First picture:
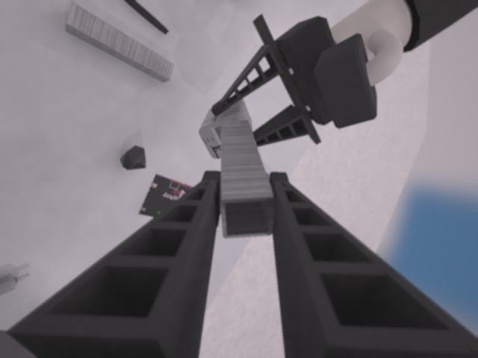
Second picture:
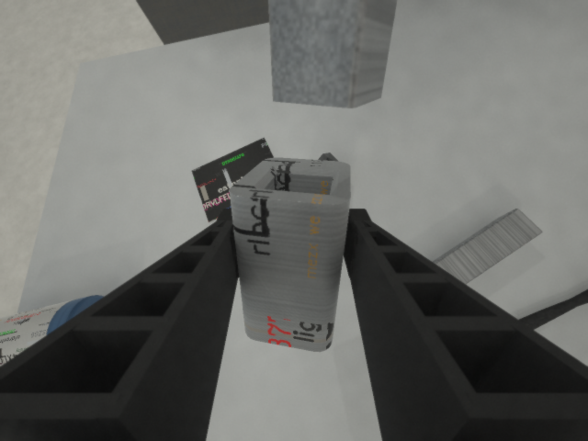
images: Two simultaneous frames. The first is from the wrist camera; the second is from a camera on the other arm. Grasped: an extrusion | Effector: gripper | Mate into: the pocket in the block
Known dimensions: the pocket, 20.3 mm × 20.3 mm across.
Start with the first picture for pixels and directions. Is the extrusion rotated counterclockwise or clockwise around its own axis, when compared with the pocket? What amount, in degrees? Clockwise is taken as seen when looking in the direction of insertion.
21° clockwise
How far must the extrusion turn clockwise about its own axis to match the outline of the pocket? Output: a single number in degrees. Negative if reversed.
-21
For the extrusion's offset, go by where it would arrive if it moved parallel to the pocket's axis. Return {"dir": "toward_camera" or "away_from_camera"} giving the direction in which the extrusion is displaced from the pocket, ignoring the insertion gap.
{"dir": "toward_camera"}
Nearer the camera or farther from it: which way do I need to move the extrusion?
Farther from it.
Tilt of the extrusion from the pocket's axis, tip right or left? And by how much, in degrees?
4° left
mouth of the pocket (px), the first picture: (229, 135)
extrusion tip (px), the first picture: (235, 133)
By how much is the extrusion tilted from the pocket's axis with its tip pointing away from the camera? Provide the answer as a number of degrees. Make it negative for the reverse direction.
2
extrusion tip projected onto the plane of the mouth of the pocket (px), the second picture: (322, 191)
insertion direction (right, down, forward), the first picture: [0.01, -0.56, 0.83]
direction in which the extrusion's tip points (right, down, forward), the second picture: [0.00, 0.85, 0.53]
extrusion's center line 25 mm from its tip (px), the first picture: (237, 146)
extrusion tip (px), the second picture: (328, 99)
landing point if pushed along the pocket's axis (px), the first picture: (236, 122)
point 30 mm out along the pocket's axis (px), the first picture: (227, 150)
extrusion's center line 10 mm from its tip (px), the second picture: (332, 48)
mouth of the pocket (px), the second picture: (300, 178)
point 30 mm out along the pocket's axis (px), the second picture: (302, 70)
